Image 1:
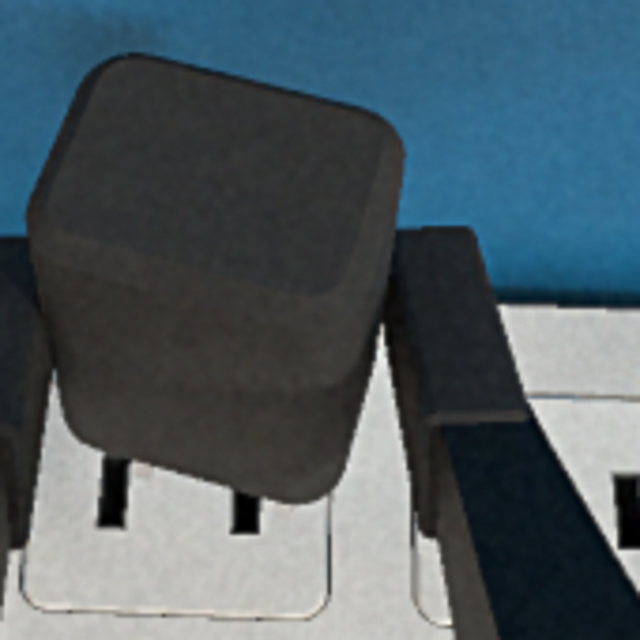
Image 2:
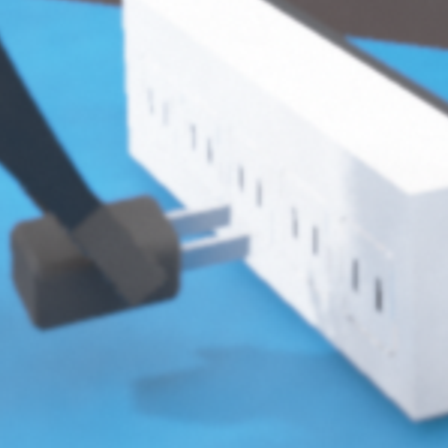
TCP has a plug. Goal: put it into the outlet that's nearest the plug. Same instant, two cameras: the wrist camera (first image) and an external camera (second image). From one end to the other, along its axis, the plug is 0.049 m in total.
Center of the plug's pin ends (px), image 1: [222, 467]
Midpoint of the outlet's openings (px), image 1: [180, 492]
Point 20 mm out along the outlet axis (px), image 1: [174, 411]
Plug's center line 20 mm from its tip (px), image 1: [220, 369]
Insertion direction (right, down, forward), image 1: [-0.01, 0.57, 0.82]
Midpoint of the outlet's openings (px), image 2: [304, 232]
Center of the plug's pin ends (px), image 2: [241, 227]
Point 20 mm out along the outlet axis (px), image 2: [220, 249]
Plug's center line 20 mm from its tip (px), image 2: [155, 247]
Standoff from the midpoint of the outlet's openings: 13.6 mm
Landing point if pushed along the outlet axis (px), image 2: [297, 216]
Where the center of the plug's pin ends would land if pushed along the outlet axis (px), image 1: [223, 519]

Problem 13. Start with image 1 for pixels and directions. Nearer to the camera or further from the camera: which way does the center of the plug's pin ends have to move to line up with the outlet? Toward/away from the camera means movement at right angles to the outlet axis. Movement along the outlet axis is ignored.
Further

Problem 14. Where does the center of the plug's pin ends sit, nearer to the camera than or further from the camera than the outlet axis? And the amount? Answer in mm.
Nearer, 2.8 mm

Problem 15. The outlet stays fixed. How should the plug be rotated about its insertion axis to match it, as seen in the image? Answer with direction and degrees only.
counterclockwise 14 degrees

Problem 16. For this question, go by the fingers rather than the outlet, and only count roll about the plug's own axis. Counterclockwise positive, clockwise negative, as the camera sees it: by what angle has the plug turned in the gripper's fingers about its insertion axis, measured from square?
-18°

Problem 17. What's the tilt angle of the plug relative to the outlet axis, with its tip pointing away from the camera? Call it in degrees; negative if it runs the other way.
-2

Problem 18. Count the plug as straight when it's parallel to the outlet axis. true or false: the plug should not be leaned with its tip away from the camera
false
